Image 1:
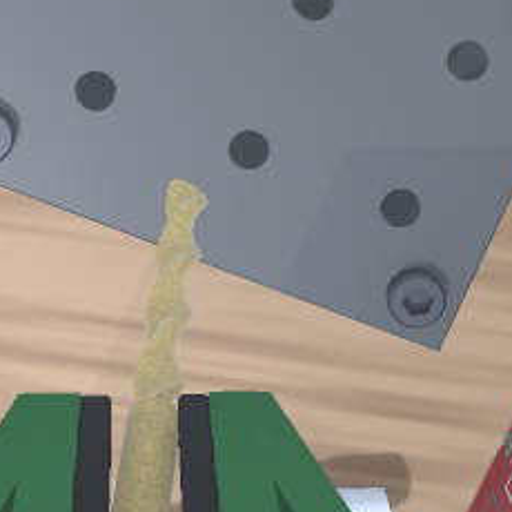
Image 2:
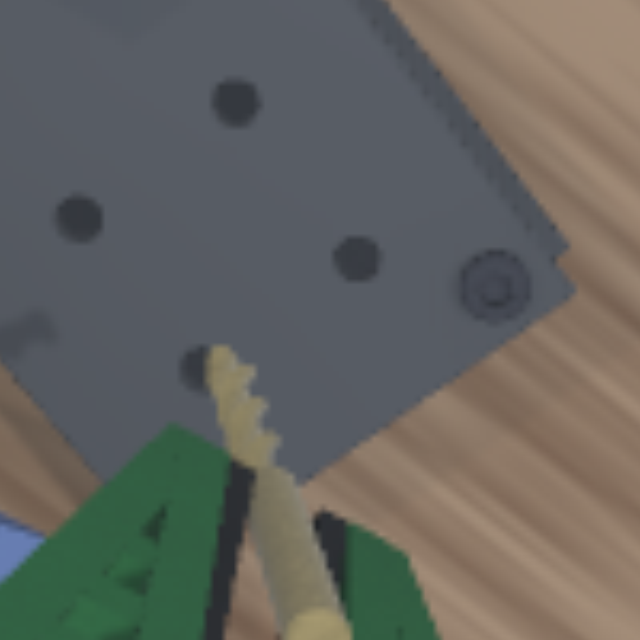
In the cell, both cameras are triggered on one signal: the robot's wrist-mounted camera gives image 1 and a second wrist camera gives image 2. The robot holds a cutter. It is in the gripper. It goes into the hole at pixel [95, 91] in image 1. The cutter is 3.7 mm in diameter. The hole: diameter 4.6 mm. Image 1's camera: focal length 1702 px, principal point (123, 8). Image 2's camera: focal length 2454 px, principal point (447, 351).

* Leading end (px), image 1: (188, 192)
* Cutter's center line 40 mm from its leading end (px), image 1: (146, 472)
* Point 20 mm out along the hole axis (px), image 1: (90, 144)
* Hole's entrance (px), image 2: (357, 259)
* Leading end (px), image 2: (227, 364)
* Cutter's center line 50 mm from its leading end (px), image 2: (296, 576)
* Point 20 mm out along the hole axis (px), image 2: (349, 325)
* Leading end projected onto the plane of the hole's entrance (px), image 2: (263, 225)
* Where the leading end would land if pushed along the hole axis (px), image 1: (177, 75)
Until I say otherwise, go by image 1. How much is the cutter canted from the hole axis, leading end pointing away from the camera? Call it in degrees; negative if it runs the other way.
-9
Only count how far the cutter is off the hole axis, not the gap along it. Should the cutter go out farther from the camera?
Yes
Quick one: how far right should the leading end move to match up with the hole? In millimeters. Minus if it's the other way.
-9.1
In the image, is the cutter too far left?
No
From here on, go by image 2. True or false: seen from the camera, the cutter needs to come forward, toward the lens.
False
